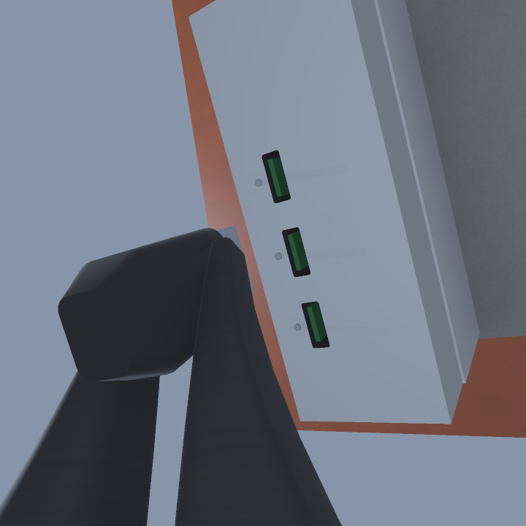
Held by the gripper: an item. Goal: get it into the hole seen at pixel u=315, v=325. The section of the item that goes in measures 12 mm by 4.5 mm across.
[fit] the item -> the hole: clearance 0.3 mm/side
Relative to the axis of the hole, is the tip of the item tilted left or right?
Left

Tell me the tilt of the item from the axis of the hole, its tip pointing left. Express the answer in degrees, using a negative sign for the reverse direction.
12

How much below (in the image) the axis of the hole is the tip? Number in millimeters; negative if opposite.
-27

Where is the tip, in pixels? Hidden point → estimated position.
[233, 261]

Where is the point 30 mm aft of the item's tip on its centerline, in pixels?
[136, 314]

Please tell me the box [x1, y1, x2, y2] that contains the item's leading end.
[212, 225, 254, 297]

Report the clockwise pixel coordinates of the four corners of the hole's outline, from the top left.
[300, 303], [318, 301], [330, 347], [312, 348]

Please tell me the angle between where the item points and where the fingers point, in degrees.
49 degrees

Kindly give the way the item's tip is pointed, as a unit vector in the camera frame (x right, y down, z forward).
[0.30, -0.20, 0.93]

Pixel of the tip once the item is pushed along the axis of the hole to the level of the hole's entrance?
[321, 224]
